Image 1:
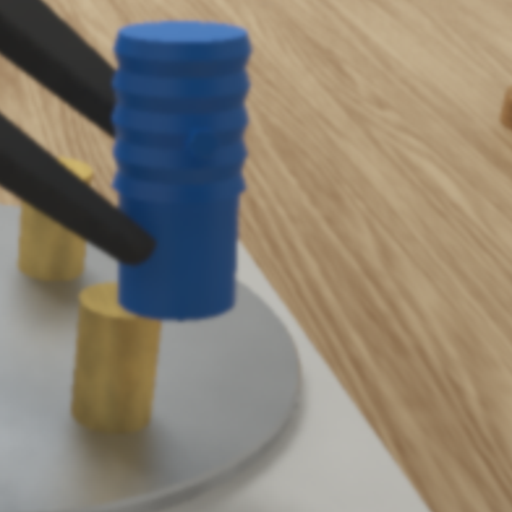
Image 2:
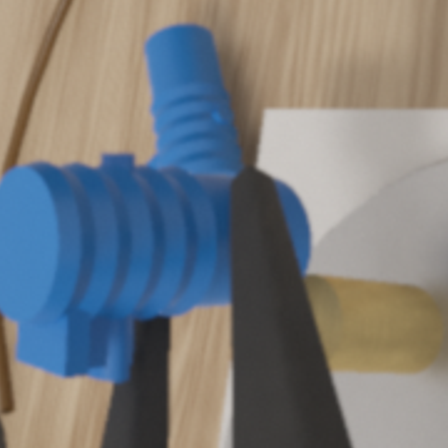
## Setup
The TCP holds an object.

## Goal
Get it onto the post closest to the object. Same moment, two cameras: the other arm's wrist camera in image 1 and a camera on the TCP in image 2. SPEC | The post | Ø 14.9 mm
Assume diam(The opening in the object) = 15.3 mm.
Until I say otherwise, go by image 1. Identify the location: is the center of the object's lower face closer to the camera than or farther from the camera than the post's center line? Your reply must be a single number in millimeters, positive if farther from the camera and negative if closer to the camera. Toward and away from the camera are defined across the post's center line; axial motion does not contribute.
-9.6
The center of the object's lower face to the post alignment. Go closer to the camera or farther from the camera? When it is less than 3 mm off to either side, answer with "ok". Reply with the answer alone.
Farther
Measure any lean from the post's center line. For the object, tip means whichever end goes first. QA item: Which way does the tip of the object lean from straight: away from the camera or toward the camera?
The tip leans 5° toward the camera.
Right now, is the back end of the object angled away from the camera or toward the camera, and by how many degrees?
Away from the camera, 5 degrees
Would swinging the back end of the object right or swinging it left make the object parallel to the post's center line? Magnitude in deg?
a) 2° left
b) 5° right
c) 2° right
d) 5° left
b
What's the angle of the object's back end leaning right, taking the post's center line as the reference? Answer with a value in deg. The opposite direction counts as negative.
-5
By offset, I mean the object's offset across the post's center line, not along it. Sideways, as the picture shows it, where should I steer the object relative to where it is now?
Further left
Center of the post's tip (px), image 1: x=122, y=299
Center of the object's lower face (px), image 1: x=176, y=302
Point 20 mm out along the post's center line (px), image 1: x=132, y=192
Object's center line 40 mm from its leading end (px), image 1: x=182, y=63
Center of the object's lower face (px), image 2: x=268, y=238
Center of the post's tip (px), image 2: x=308, y=321
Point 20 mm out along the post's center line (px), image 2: x=207, y=313
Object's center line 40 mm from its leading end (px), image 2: x=51, y=242
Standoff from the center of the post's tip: 4.9 mm
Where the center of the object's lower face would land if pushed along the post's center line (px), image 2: x=291, y=241
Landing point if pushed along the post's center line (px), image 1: x=173, y=328
